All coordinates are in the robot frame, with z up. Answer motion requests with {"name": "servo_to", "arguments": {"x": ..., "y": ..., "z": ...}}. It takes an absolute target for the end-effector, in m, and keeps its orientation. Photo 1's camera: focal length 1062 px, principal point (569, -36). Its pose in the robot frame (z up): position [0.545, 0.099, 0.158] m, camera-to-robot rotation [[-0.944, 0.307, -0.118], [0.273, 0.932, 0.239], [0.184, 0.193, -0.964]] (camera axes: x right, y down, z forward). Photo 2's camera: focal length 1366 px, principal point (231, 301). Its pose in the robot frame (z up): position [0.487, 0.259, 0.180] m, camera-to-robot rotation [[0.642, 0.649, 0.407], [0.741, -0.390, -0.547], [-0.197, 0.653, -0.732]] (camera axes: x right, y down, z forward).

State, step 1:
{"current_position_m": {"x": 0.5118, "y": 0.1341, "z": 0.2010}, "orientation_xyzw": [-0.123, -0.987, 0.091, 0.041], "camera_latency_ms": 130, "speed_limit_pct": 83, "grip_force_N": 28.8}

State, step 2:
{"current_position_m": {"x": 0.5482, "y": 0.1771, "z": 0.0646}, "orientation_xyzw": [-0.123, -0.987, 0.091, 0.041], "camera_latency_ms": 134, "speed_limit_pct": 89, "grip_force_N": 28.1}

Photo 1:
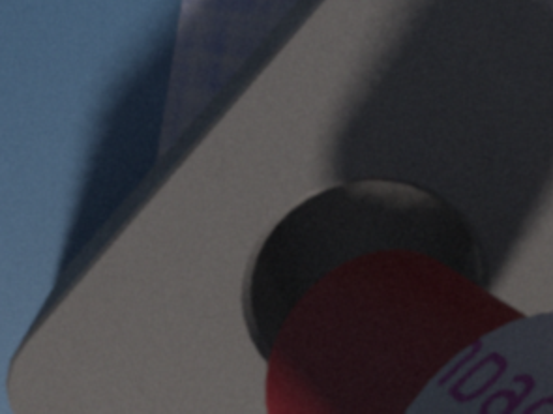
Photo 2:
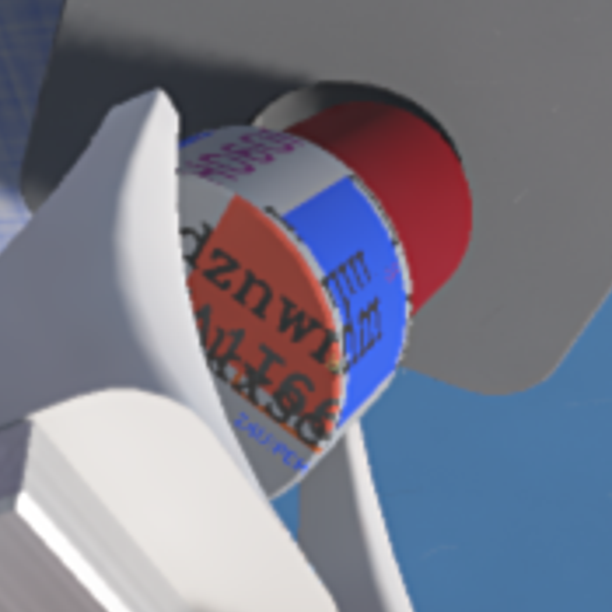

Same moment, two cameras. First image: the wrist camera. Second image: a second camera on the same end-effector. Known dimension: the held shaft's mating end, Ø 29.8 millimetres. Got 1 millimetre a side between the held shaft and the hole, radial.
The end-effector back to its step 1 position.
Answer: {"name": "servo_to", "arguments": {"x": 0.5118, "y": 0.1341, "z": 0.2010}}
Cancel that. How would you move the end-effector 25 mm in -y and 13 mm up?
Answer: {"name": "servo_to", "arguments": {"x": 0.5482, "y": 0.1521, "z": 0.0776}}
